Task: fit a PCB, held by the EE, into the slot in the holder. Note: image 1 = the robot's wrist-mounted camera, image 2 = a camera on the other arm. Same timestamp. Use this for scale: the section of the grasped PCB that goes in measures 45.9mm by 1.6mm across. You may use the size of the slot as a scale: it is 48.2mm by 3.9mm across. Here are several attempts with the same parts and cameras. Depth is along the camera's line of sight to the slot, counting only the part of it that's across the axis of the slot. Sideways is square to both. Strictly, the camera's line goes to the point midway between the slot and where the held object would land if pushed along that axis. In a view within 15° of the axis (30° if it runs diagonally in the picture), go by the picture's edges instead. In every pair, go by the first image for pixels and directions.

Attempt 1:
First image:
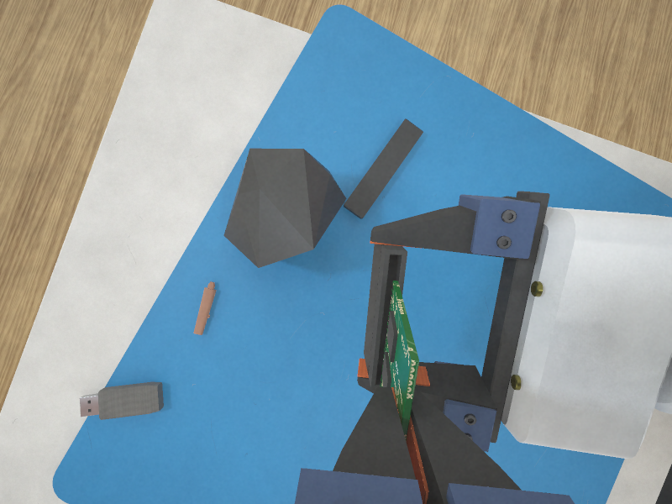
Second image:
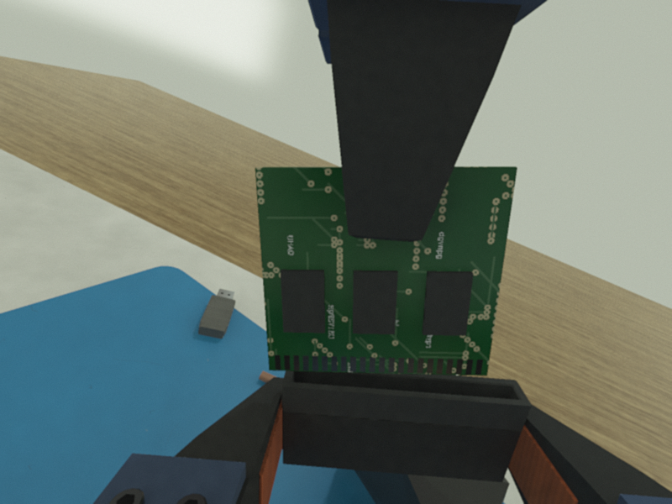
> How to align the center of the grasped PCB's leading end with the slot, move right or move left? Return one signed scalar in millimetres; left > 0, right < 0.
-3
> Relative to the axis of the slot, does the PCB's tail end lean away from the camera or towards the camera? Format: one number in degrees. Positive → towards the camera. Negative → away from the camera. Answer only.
-1
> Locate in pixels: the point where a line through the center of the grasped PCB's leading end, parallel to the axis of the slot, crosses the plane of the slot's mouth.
x=386, y=339
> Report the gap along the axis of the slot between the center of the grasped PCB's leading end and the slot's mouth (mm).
3

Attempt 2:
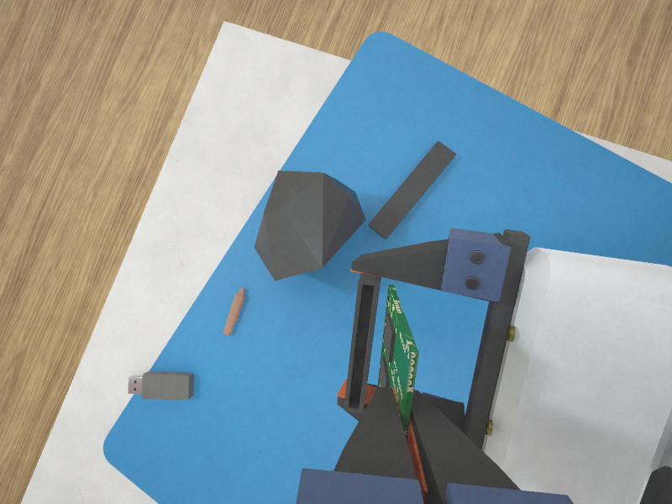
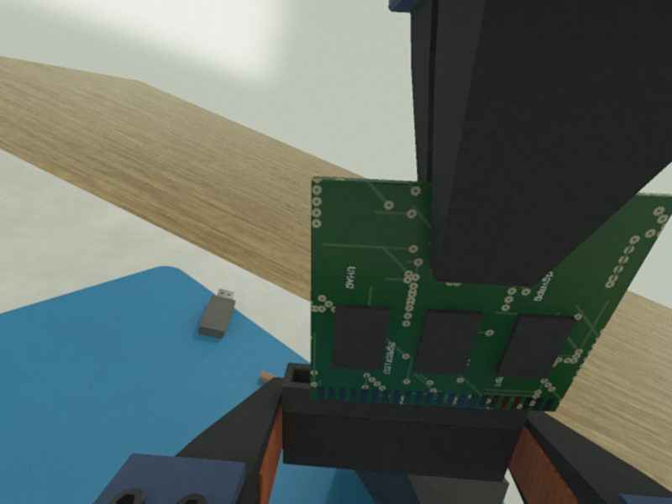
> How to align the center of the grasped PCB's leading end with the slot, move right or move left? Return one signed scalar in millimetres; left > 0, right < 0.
8
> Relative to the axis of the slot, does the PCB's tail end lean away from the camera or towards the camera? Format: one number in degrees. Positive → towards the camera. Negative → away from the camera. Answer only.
0
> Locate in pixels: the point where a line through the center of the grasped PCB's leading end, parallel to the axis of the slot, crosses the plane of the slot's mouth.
x=384, y=344
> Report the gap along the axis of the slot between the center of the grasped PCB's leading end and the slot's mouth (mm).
3

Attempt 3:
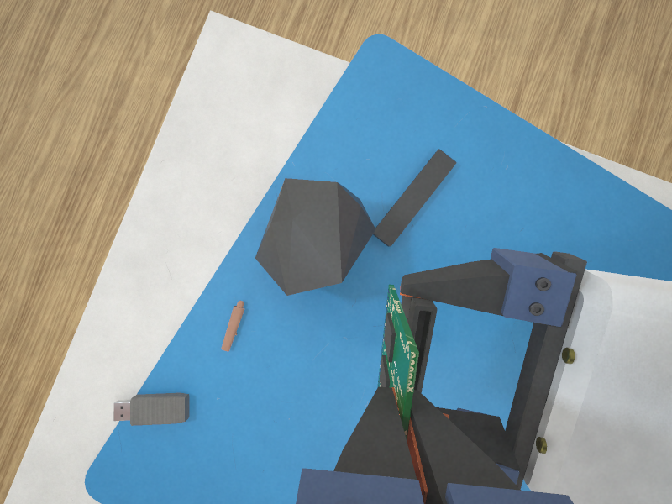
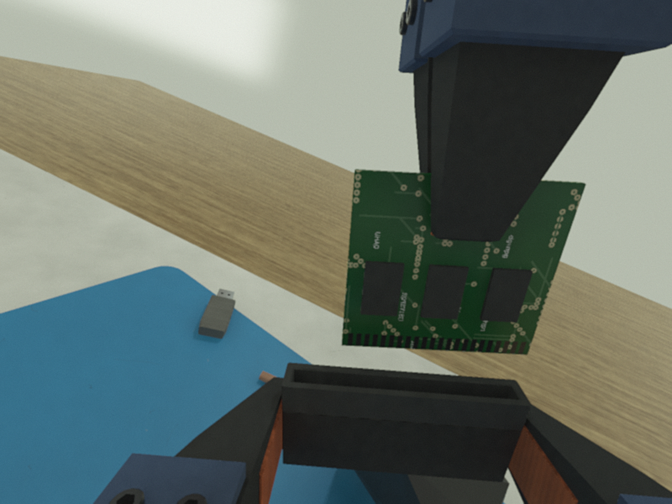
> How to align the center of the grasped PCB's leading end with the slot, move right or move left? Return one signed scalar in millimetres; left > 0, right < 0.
-8
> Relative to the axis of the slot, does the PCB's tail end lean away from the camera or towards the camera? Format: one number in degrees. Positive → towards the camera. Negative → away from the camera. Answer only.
0
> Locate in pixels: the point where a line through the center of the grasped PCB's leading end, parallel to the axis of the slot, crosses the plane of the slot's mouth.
x=383, y=347
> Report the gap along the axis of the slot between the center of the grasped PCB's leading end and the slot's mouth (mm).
1
